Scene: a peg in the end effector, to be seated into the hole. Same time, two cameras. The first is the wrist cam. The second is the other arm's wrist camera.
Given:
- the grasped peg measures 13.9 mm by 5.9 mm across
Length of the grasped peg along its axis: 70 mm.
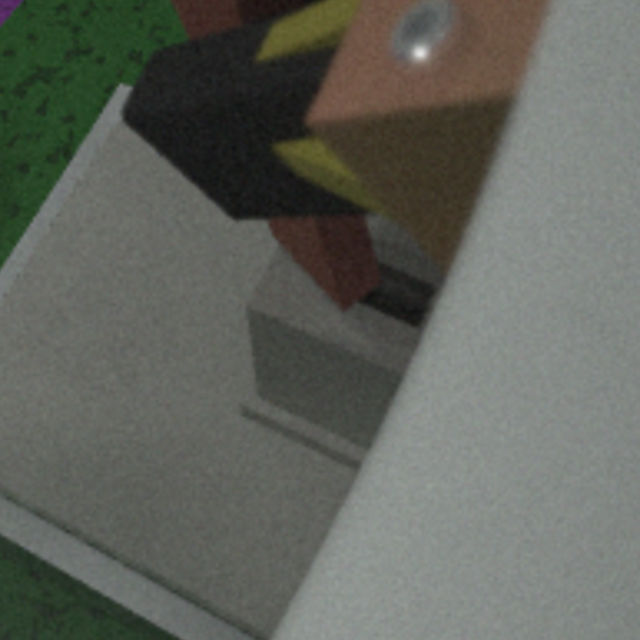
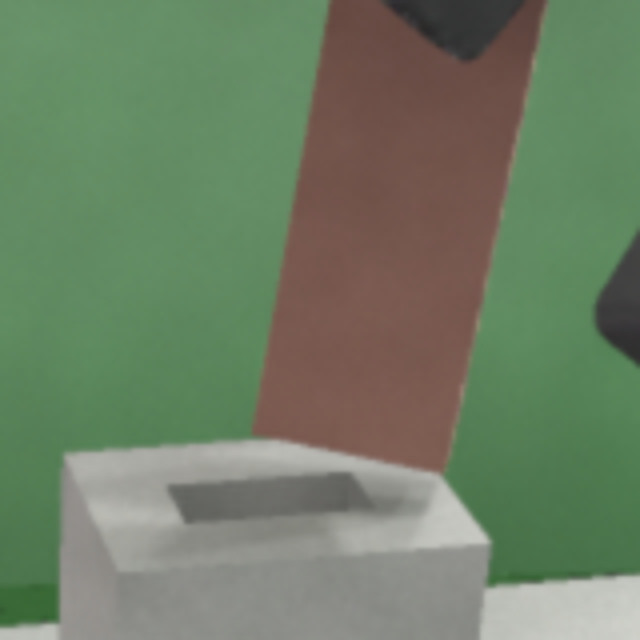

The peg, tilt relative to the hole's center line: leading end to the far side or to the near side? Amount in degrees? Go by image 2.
Near side, 6 degrees
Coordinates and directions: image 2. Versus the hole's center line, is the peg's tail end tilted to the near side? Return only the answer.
No
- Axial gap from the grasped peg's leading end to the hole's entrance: 3.4 mm
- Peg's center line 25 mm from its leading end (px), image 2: [419, 101]
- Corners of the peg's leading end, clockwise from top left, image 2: [264, 410], [451, 449], [443, 475], [250, 434]
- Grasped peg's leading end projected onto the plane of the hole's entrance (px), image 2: [348, 484]
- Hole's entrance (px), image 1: [375, 285]
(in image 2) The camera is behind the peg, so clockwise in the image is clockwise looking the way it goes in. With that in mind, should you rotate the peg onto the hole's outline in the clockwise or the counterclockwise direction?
Rotate it in the counterclockwise direction.
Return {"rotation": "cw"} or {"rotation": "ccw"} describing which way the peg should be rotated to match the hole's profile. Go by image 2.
{"rotation": "ccw"}
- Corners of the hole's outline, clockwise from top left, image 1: [333, 243], [437, 287], [418, 328], [313, 283]
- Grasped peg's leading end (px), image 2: [351, 442]
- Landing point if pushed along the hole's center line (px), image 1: [326, 272]
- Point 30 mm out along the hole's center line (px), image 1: [381, 132]
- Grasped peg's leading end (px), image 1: [326, 258]
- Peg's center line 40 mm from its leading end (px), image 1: [248, 38]
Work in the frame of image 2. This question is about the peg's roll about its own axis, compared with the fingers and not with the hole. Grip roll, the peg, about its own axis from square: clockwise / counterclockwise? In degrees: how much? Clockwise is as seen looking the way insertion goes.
Clockwise, 26 degrees
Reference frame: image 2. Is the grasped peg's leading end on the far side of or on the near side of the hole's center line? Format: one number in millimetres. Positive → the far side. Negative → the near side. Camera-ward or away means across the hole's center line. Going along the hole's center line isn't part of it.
+3.0
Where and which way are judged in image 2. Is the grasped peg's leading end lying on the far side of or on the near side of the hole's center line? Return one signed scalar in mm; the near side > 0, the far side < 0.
-3.0
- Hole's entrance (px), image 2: [269, 496]
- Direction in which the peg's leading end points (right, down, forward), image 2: [-0.12, 0.91, 0.40]
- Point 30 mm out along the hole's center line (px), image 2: [299, 93]
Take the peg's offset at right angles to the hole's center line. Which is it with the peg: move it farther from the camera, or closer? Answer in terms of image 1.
Move it closer to the camera, 1.5 mm.
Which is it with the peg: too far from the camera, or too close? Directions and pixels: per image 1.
Too far from the camera, 1.5 mm.
